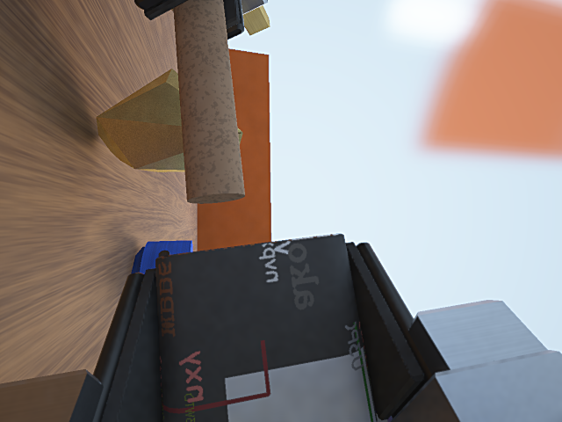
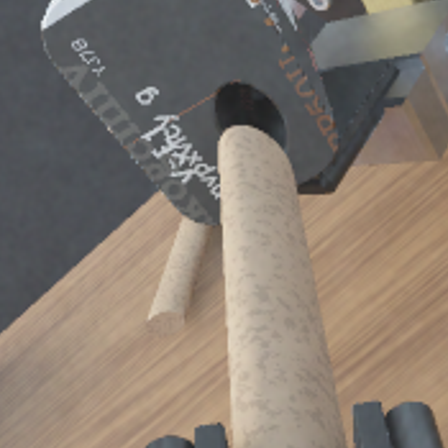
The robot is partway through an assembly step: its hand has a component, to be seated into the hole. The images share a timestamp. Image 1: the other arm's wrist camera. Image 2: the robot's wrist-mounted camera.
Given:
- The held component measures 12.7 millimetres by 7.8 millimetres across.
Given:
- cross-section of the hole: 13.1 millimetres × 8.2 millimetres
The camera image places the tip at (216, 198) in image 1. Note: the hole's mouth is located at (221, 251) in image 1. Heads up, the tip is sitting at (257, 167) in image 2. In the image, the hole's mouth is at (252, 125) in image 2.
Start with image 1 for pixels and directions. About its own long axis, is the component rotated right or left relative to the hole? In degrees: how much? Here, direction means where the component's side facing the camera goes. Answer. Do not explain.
0.0°
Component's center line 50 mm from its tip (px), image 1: (199, 11)
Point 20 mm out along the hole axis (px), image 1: (213, 163)
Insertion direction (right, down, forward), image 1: [0.13, 0.97, -0.18]
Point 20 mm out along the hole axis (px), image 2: (262, 203)
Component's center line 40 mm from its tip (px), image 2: (287, 402)
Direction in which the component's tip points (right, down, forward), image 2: [-0.16, -0.62, 0.76]
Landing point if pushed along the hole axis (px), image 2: (251, 124)
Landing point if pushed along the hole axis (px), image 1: (221, 251)
